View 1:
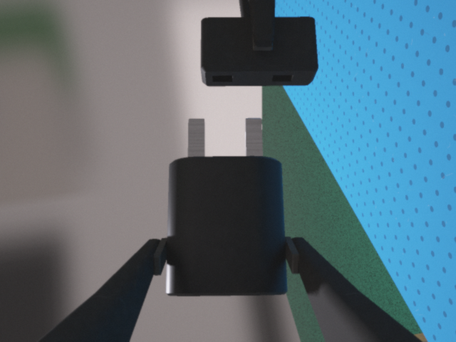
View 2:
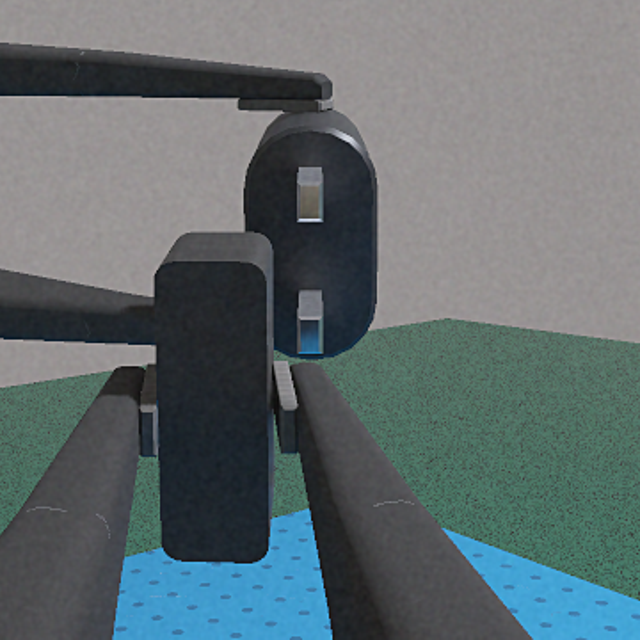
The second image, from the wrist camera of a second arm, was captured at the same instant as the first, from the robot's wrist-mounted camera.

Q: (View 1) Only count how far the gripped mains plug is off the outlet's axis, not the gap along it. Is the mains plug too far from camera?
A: Yes
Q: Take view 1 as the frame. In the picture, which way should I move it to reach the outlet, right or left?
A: right
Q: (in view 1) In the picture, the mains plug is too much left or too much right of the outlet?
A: Too much left
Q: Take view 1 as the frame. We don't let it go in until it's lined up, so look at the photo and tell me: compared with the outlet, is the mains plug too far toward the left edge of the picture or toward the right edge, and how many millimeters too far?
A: Toward the left edge, 11 mm
